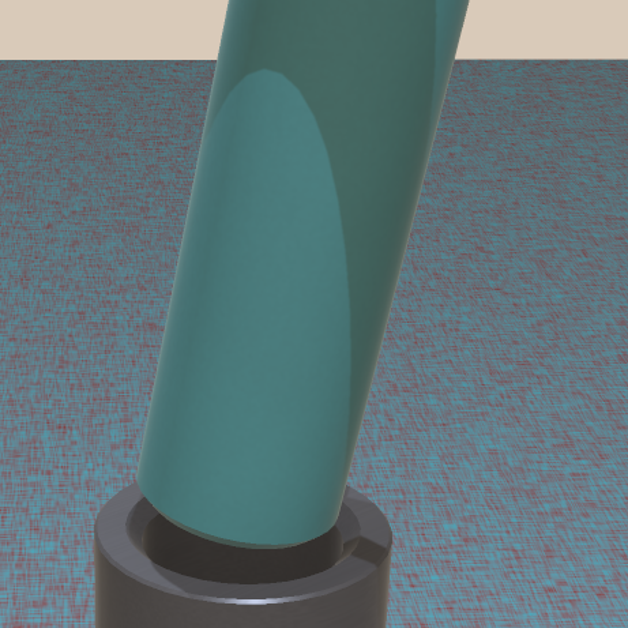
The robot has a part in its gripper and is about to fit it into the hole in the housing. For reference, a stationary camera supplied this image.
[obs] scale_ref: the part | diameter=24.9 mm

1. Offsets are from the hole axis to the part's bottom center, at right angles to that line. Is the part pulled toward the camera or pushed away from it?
pulled
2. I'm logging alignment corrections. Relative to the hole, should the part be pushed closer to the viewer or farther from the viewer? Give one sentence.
It should be pushed farther from the viewer.
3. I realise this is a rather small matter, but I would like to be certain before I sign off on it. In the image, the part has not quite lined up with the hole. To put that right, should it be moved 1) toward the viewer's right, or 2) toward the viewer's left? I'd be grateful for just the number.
1
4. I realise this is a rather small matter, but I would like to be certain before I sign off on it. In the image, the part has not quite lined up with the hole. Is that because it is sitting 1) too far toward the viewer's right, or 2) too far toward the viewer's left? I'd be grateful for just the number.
2
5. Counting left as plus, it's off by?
1.0 mm
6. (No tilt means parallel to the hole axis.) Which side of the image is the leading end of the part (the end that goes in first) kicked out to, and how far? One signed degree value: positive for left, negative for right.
10°
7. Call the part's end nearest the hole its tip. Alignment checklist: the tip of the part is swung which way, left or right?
left
